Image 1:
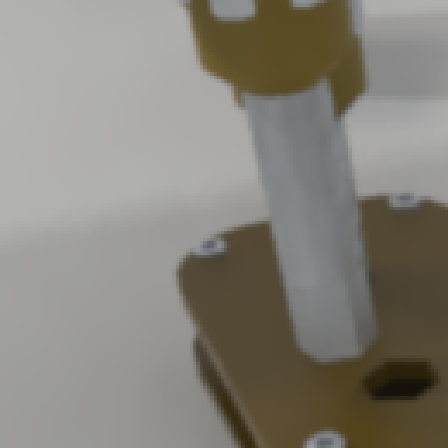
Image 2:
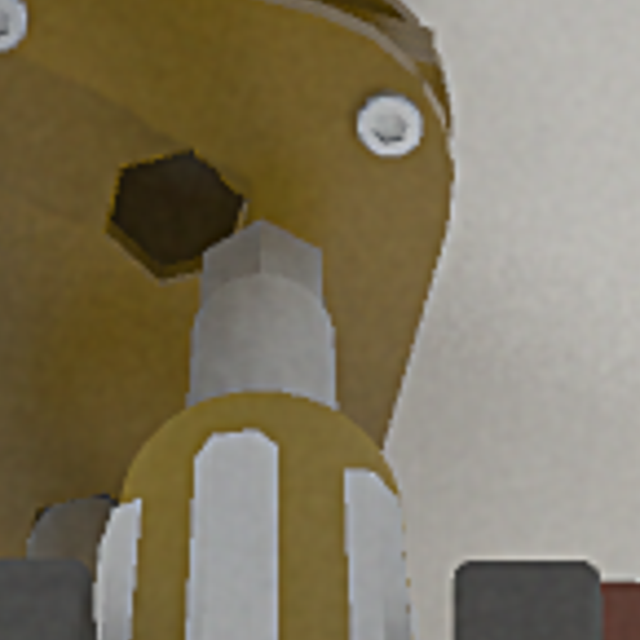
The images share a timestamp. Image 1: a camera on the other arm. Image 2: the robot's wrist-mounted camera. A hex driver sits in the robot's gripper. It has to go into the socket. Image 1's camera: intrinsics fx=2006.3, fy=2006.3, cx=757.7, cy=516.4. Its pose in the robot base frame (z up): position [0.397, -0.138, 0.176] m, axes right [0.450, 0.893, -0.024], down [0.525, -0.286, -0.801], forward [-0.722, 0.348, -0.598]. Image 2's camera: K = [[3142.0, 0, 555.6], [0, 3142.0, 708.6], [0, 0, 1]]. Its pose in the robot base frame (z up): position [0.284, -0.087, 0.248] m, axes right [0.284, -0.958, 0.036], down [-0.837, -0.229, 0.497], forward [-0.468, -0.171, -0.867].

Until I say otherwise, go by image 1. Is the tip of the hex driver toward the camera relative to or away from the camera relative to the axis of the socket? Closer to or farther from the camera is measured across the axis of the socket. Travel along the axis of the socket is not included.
toward

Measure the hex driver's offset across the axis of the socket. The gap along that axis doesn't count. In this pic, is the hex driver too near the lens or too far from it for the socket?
Too near

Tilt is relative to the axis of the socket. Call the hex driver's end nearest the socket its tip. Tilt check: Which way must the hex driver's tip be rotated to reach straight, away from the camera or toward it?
The tip must be rotated 2° toward the camera.

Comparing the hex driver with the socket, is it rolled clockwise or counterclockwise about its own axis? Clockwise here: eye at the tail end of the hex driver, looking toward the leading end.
counterclockwise

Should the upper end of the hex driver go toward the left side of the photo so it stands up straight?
No

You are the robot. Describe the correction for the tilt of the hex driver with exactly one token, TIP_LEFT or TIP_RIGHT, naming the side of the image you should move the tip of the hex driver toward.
TIP_LEFT

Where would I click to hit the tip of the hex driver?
(339, 344)

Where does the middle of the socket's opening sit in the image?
(401, 378)

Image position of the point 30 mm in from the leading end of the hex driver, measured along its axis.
(286, 95)

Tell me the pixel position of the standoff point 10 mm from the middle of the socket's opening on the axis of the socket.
(389, 301)

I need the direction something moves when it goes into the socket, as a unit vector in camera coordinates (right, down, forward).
[0.02, 0.80, 0.60]

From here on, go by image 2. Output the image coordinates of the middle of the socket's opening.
(175, 218)

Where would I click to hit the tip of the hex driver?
(263, 280)

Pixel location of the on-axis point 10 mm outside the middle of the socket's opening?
(164, 276)

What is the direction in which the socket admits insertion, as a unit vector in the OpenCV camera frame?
[-0.04, -0.50, 0.87]

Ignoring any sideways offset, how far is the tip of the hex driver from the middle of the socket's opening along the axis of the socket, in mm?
6.3 mm

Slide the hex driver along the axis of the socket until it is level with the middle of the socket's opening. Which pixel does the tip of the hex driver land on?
(267, 244)

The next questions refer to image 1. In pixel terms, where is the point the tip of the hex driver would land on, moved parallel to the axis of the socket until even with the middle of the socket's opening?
(347, 392)

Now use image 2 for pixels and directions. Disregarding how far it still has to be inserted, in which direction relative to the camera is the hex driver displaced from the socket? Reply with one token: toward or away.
away

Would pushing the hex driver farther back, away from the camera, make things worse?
Yes
